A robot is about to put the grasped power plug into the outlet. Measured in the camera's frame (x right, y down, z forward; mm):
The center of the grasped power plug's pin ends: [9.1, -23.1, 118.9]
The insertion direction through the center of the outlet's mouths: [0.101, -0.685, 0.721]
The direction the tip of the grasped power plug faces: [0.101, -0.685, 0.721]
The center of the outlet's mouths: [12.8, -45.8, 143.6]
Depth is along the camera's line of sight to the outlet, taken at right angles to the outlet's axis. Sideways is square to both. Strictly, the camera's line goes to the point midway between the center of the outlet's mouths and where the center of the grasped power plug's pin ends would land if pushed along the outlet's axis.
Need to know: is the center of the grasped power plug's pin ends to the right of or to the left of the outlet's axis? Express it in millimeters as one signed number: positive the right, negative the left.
0
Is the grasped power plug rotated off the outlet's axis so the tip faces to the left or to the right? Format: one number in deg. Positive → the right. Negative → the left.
0
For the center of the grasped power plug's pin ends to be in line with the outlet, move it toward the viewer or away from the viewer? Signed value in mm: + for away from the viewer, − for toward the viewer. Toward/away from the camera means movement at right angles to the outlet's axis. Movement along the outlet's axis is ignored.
+1
